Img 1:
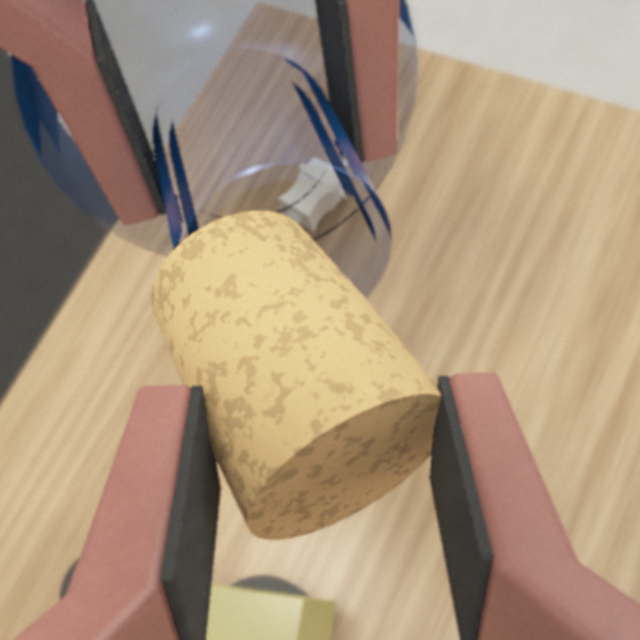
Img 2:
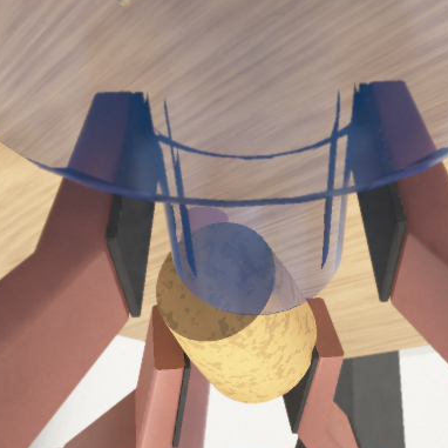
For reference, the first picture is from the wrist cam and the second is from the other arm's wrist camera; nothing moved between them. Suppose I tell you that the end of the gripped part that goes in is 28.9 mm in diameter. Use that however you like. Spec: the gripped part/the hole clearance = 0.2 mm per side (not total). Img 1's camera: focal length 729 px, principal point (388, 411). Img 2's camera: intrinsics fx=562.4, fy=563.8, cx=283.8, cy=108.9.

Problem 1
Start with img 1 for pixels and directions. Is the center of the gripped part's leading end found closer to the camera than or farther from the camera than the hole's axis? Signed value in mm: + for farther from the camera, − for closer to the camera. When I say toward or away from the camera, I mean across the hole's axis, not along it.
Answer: -4.3
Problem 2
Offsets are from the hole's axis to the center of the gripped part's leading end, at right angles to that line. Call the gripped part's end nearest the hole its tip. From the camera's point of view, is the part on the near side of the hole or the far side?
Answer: The near side.
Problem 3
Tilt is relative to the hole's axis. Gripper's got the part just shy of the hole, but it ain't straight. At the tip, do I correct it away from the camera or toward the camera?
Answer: Away
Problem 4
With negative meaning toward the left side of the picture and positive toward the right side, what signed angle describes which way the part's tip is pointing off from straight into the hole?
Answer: -12.6°
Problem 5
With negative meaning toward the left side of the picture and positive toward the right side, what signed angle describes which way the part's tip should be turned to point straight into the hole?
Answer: +12.6°
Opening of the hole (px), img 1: (289, 260)
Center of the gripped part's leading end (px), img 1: (234, 279)
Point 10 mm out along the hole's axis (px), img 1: (303, 300)
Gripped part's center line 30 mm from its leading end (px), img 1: (331, 434)
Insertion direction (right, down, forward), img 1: [-0.30, -0.74, 0.61]
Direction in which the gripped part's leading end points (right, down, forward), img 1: [-0.52, -0.76, 0.40]
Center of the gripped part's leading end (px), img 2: (214, 277)
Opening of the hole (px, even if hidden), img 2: (257, 240)
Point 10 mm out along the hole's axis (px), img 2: (258, 271)
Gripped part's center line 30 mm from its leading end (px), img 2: (251, 328)
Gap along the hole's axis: 5.9 mm
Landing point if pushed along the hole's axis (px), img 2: (212, 259)
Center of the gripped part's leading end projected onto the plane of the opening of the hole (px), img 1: (227, 255)
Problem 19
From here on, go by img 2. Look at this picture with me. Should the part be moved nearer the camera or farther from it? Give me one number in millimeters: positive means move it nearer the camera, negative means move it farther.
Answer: -3.6 mm
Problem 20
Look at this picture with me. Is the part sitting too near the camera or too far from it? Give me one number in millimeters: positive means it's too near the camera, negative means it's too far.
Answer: +3.6 mm
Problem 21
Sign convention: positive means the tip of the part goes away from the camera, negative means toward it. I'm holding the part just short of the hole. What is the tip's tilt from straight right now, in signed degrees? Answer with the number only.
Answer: -11.1
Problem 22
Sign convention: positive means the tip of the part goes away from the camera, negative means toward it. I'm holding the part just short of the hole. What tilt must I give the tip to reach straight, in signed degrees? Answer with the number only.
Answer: 11.1
